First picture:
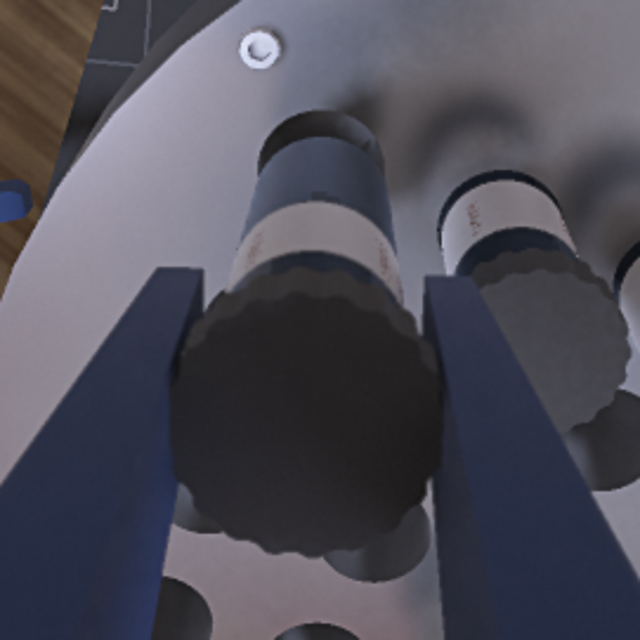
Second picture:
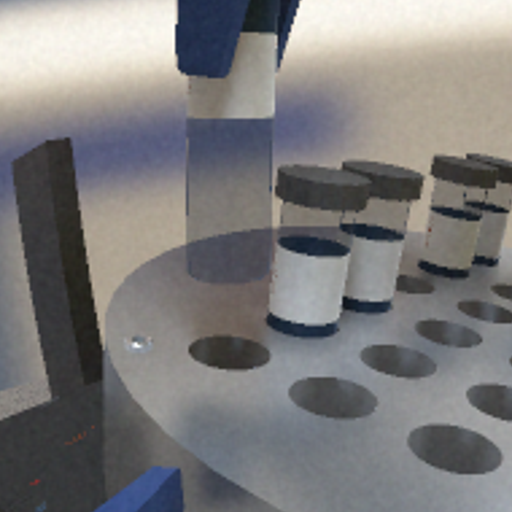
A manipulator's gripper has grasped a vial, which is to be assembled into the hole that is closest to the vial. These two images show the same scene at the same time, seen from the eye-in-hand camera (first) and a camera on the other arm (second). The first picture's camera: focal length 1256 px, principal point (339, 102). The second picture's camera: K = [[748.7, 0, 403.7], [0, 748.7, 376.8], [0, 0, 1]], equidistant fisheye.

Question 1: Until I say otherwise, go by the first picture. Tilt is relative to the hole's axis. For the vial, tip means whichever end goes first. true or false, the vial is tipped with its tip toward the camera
false

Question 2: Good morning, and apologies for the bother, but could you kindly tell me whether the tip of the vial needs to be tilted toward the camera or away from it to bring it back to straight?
Toward

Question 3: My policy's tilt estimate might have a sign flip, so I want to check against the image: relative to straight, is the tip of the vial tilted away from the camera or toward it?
The tip is tilted away from the camera.

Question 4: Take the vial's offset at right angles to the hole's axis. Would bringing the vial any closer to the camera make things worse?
Yes

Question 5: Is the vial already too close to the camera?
Yes
